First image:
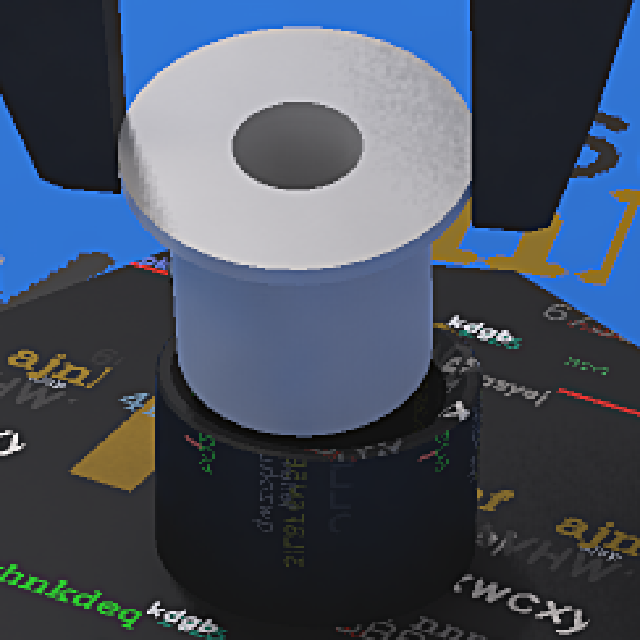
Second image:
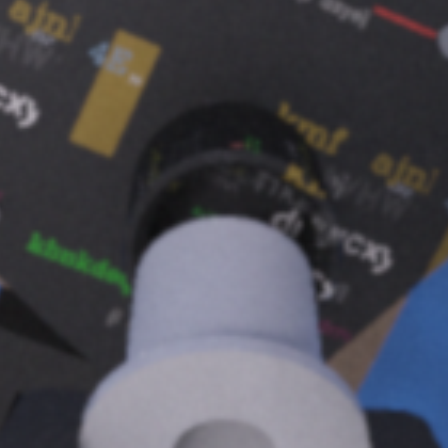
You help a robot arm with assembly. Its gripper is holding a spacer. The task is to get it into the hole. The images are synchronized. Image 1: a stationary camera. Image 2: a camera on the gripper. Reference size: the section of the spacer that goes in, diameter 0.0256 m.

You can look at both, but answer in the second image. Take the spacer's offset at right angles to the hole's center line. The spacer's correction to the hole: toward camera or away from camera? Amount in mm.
Toward camera, 2 mm.
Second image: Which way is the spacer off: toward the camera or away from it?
Away from the camera, 2 mm.
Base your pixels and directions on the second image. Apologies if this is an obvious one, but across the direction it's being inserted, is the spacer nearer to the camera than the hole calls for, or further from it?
further
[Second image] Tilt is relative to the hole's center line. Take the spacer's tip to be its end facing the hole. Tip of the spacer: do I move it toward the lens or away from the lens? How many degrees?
Away from the lens, 14°
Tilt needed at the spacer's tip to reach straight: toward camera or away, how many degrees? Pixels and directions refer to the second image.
Away, 14°
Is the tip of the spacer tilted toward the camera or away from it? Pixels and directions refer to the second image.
toward
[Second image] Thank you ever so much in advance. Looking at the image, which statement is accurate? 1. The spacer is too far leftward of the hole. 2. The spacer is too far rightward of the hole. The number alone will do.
1
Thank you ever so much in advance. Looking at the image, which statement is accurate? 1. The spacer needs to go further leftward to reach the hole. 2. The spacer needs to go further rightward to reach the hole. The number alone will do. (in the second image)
2
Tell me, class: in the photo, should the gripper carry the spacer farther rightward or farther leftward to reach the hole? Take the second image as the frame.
It should carry it farther rightward.
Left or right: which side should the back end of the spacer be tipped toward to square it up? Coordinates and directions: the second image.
Right
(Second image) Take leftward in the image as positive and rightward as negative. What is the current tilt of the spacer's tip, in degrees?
-2°
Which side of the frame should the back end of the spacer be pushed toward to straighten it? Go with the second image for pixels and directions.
Right
